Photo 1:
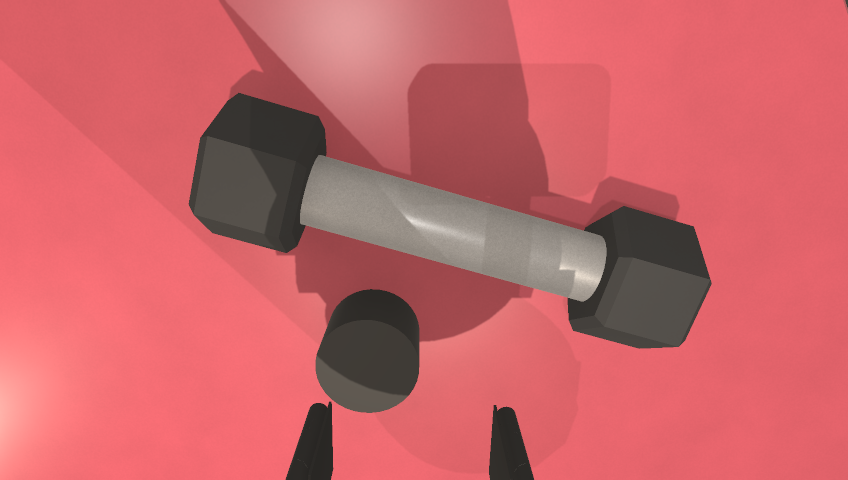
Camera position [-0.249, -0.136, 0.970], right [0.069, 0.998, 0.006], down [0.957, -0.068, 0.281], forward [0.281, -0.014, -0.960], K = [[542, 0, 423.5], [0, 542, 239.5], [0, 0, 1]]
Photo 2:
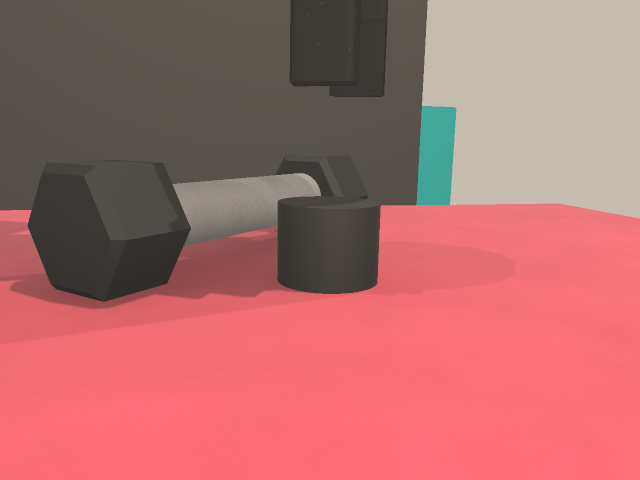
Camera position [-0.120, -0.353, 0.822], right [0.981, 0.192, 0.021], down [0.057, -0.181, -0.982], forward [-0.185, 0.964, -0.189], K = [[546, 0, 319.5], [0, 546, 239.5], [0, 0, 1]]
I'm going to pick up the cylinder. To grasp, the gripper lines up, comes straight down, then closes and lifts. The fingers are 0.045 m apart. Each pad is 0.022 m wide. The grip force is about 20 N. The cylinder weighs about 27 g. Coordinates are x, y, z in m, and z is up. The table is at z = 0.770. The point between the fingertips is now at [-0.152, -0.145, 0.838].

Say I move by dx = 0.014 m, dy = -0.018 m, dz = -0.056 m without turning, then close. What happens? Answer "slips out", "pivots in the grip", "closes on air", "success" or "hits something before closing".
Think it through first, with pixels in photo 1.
Open fingertips: [313, 379] and [428, 382]
Their height above the table: 0.012 m
Way in: clear.
The fingers overlap it by 0.017 m from their tips.
Width at the pads: 0.035 m
Once gripped, the pads press on it about 10° from head-on.
Weight: about 27 g
Center of mass: [370, 348], 0.012 m horizontally from the middle of where it's gripped
The pads can hold that.
Answer: success
